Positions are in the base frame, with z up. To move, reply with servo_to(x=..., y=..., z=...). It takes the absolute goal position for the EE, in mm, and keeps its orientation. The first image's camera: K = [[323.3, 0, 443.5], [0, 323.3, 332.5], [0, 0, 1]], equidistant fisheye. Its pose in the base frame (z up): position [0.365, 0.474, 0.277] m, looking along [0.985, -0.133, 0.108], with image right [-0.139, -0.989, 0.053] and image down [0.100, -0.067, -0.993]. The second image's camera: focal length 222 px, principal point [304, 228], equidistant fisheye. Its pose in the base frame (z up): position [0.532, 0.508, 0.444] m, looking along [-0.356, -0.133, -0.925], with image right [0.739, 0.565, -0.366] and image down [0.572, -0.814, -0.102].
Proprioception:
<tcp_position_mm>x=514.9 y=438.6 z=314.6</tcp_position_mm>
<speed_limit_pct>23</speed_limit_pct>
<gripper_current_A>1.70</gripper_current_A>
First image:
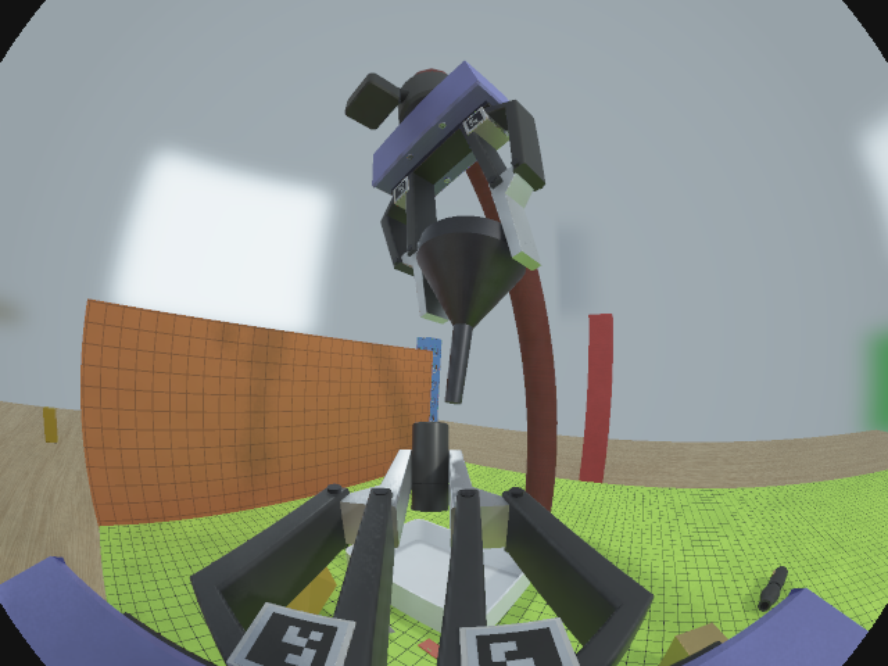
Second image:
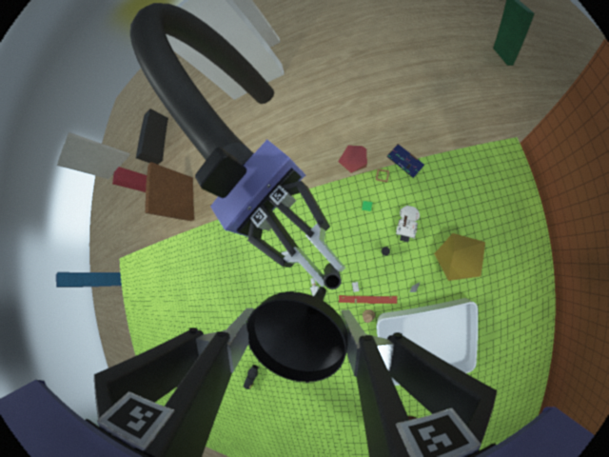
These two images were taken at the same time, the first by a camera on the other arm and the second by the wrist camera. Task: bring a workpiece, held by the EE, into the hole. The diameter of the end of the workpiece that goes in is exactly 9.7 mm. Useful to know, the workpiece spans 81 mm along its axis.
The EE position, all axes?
x=514.9 y=438.6 z=314.6

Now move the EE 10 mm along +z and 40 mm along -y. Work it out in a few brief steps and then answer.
Now at x=514.9 y=438.6 z=314.6
Move by x=0.0 y=-40.0 z=10.0
x: 514.9 + 0.0 = 514.9
y: 438.6 - 40.0 = 398.6
z: 314.6 + 10.0 = 324.6
Answer: servo_to(x=514.9, y=398.6, z=324.6)
